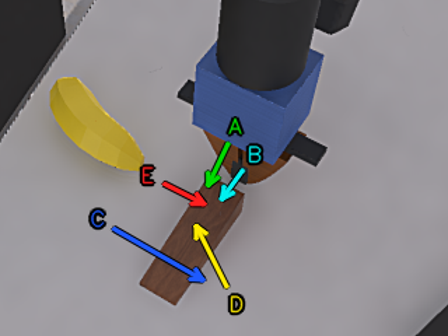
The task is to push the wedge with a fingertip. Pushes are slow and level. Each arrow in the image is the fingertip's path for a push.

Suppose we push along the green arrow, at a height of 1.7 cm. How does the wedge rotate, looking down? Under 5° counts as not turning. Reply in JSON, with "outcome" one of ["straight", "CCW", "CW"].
{"outcome": "straight"}
